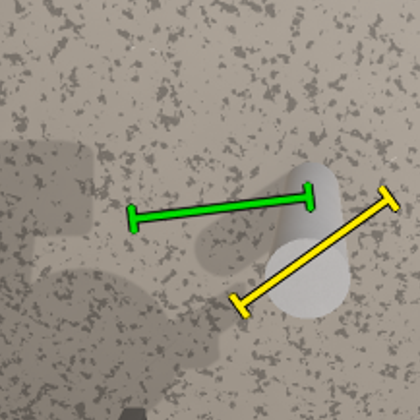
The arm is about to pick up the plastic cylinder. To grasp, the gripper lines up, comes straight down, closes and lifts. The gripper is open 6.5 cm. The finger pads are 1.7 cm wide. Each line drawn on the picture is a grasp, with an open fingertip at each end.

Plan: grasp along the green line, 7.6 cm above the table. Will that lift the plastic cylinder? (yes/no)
no
